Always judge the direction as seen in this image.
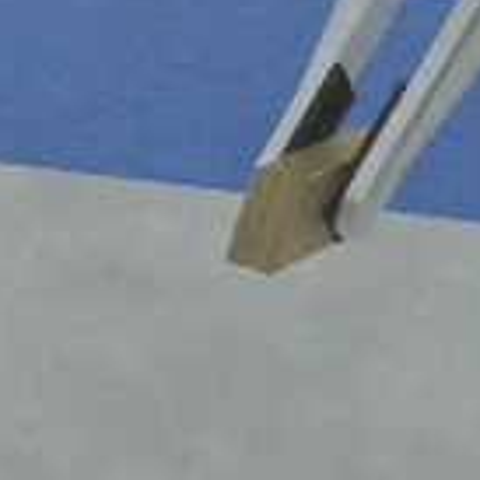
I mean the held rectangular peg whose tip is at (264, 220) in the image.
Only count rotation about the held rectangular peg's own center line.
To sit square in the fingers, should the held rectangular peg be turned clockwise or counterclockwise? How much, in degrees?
Clockwise, 3°
